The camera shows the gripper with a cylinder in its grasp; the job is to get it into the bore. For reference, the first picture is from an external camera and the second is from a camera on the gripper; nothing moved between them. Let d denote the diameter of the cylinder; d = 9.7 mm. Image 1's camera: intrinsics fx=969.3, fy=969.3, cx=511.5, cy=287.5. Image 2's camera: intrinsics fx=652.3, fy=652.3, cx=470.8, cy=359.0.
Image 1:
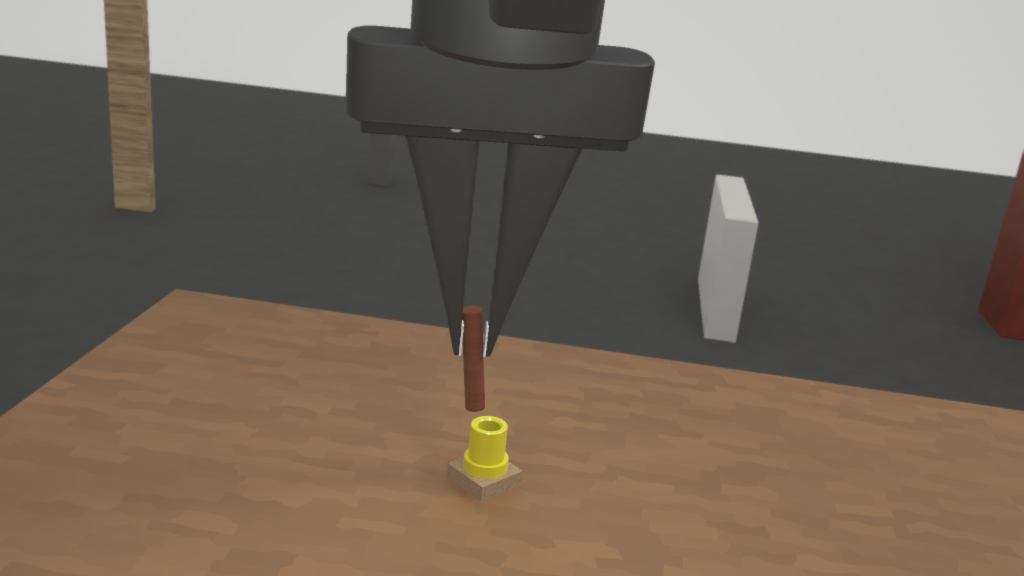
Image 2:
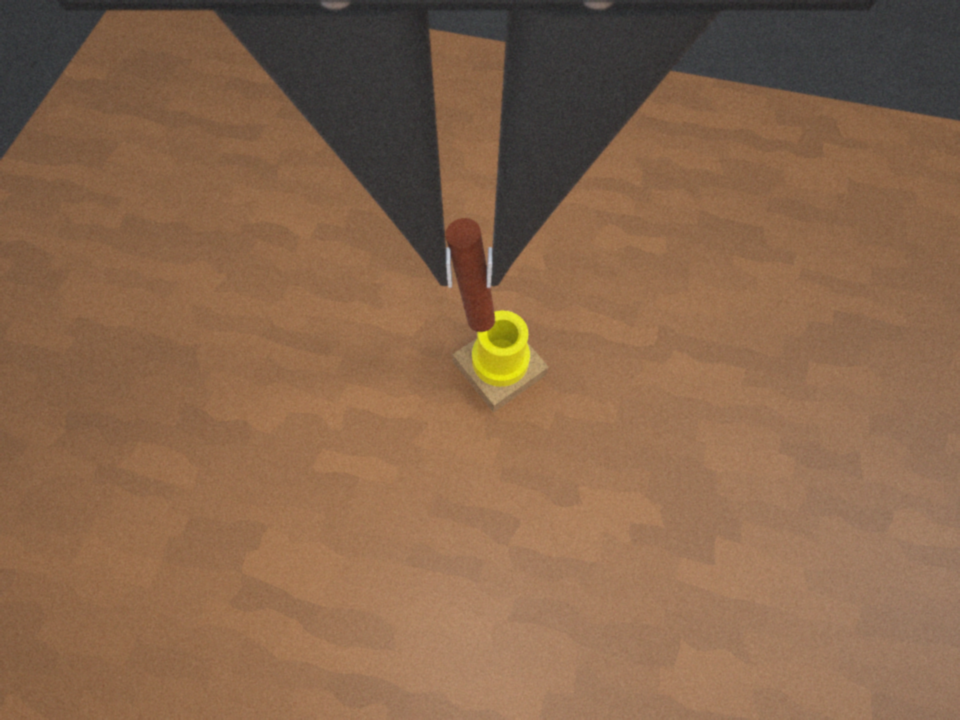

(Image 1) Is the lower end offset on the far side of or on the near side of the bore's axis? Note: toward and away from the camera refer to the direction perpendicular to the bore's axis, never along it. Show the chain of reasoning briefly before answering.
Image 1: lower end at (475, 407), bore at (489, 424)
Image 2: lower end at (481, 319), bore at (502, 332)
Let g be the gap along the axis, d the offset away from image 1's camera, and s the offset to the right in image 1
s ≈ -7.7 mm
In image 1 it looks 7.7 mm out along the axis: 0.88 g + 0.48 d = 7.7
In image 2 it looks 3.7 mm out along the axis: 0.46 g + 0.89 d - 0.01 s = 3.7
Solving: g = 9.1 mm, d = -0.6 mm
=> Near side

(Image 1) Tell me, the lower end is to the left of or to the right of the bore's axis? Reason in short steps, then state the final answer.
Lower end at (475, 407), bore at (489, 424)
Gap along the axis ≈ 9.3 mm
Pushed straight in, it lands at (473, 423)
Its miss has a component of 15.7 px left
Scale that way ≈ 2.05 px/mm
Offset = 15.7 / 2.05 = 7.7 mm
=> Left

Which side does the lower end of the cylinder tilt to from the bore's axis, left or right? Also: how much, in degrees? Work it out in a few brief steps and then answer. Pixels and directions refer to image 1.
Lower end at (475, 407)
50 mm back along its center line: (471, 312)
If it were straight, that would be at (483, 311)
The difference has a component of 11.5 px left
At about 2.15 px/mm, that's 11.5 / 2.15 = 5.3 mm
Its tail end leans asin(5.3 / 50) = 6° that way, so its lower end points right
=> Right, 6°

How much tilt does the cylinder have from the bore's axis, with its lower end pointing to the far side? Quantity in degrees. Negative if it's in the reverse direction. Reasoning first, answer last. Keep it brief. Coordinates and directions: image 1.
If it were straight, the cylinder would be seen about 62° from end-on
It's seen about 61° from end-on
Its tail end leans 62 - 61 = 1° to the near side, so its lower end points to the far side
=> 1
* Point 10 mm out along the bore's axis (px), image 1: (491, 406)
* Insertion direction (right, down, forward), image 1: [-0.09, 0.93, 0.35]
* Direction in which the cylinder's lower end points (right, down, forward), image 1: [0.02, 0.93, 0.38]
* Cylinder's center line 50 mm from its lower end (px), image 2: (463, 235)
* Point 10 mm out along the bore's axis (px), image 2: (504, 318)
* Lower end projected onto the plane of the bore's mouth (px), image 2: (481, 332)

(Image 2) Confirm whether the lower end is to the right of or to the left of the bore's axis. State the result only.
Left

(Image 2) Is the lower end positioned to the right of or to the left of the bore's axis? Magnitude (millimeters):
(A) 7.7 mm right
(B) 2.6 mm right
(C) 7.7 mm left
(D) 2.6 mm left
C
